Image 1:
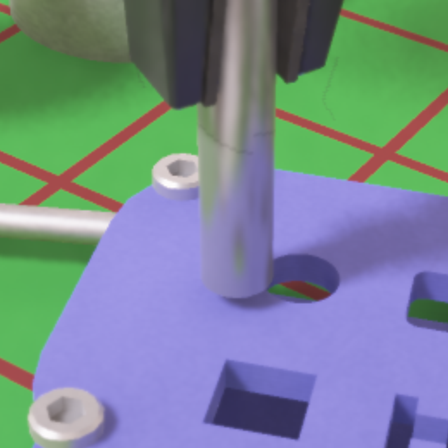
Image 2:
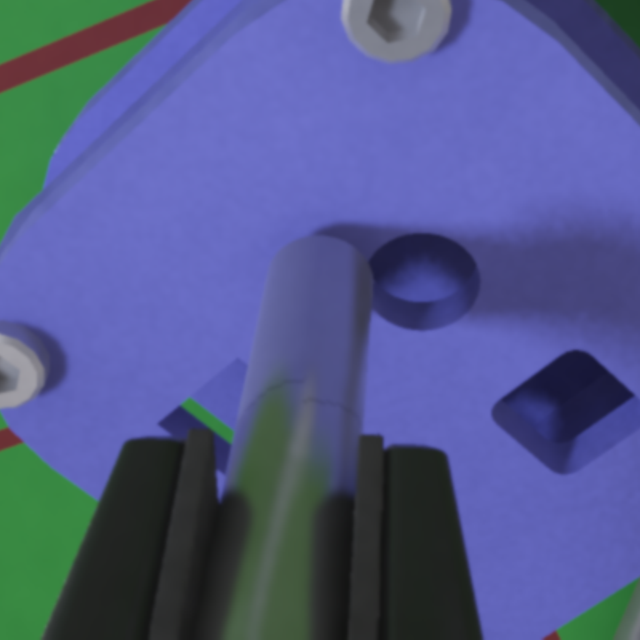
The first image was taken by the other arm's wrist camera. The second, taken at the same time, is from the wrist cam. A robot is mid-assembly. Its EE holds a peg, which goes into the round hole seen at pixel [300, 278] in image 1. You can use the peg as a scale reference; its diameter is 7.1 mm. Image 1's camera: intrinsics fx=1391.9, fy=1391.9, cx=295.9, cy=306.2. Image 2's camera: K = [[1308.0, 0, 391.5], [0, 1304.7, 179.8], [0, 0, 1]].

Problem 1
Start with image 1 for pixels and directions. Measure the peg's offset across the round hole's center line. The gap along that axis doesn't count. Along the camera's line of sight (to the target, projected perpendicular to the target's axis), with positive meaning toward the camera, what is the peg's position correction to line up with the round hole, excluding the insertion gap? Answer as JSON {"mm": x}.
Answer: {"mm": -2.8}

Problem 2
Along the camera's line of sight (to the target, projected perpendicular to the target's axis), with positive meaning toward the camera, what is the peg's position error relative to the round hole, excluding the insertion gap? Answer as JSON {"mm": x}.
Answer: {"mm": 2.8}

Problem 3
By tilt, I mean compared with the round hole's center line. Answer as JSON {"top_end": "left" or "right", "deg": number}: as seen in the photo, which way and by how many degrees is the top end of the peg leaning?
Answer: {"top_end": "left", "deg": 2}

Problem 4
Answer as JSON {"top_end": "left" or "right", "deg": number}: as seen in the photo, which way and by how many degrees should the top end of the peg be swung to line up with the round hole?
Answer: {"top_end": "right", "deg": 2}

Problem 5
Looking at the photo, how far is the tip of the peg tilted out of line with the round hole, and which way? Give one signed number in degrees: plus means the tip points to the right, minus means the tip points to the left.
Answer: 2°

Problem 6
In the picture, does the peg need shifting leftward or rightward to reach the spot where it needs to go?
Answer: It needs shifting rightward.
